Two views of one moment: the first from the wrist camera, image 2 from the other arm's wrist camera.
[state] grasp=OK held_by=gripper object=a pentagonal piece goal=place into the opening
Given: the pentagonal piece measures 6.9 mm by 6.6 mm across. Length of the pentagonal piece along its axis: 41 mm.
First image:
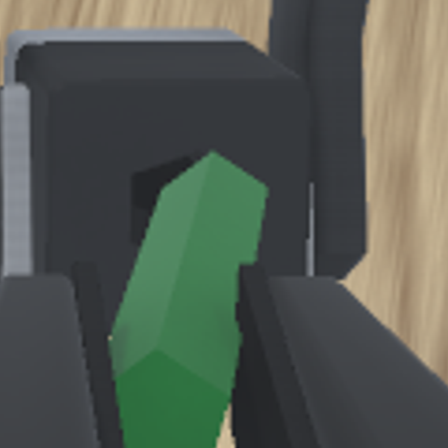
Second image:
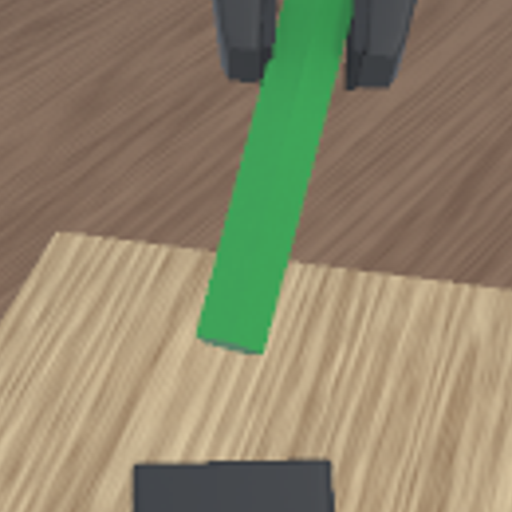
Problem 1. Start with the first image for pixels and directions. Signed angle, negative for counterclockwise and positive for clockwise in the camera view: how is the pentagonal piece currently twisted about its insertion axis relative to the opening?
-23°
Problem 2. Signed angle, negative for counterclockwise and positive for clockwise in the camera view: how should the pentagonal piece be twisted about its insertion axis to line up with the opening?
23°
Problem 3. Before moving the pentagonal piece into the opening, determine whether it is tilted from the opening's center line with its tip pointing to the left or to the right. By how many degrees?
right, 16 degrees
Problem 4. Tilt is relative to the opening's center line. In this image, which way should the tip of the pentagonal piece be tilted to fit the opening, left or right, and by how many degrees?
Left, 16 degrees
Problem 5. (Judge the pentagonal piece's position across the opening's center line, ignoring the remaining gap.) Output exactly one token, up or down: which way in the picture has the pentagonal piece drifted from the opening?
up
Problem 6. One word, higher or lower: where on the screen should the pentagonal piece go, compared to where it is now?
lower
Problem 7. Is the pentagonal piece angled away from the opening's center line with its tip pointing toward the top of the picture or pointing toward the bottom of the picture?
up
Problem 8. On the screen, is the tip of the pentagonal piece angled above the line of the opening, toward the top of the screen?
Yes
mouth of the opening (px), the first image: (180, 208)
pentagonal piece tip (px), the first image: (215, 204)
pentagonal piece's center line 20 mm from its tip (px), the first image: (192, 295)
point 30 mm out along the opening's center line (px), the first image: (285, 326)
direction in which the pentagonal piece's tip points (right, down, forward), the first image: [0.17, -0.20, 0.97]
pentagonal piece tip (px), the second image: (228, 346)
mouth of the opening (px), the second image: (231, 462)
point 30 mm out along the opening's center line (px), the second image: (222, 164)
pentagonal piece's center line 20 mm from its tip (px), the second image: (279, 153)
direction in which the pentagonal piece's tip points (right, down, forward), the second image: [-0.26, 0.96, -0.09]
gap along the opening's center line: 11.3 mm
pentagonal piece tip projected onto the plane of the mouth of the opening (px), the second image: (231, 461)
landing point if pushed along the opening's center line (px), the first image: (180, 168)
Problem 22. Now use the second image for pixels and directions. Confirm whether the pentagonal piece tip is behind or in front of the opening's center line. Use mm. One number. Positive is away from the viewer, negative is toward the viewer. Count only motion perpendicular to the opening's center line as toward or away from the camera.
-2.9
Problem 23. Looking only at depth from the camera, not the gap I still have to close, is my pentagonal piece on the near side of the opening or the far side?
It's on the near side.
